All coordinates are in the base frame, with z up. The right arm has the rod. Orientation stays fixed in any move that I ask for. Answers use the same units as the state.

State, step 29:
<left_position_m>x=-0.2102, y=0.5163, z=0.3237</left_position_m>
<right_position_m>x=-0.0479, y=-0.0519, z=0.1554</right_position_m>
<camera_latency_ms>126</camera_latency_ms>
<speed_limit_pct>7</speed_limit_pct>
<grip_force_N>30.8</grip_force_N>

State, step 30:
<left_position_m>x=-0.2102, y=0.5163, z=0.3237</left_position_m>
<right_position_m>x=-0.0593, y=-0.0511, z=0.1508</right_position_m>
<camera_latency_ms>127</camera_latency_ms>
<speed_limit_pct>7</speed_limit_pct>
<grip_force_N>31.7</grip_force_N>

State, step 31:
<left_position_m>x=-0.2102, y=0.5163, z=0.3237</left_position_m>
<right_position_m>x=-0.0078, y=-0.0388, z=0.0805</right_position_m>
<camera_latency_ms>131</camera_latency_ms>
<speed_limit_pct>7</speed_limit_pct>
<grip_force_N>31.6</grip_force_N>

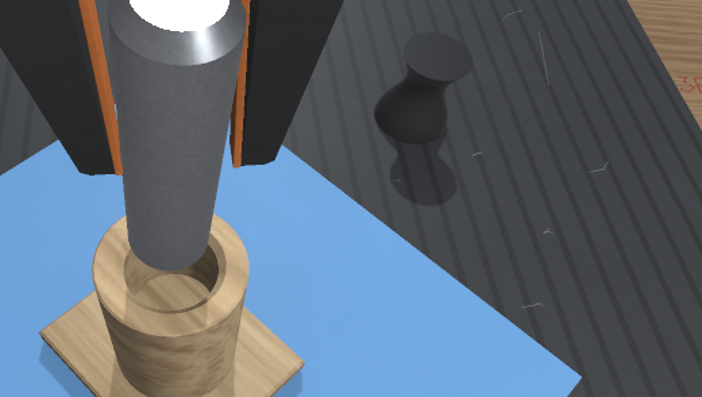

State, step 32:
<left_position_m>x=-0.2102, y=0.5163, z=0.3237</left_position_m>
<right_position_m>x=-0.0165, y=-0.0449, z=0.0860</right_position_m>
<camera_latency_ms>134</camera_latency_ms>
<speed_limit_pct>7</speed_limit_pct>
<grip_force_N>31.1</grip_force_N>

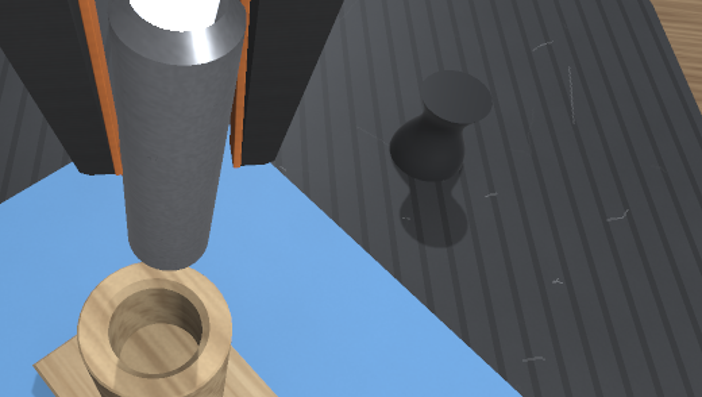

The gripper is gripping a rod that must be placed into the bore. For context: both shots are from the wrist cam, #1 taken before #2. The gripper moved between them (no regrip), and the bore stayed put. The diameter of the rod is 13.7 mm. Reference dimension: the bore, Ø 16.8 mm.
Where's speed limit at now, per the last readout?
7%
